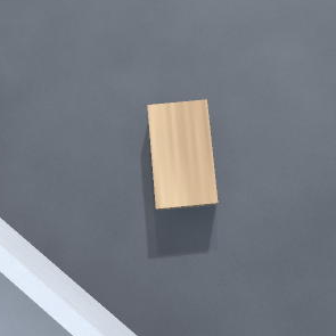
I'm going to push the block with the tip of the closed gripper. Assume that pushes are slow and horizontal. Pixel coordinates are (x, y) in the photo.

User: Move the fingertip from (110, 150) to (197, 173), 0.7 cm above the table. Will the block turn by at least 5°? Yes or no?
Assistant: Yes
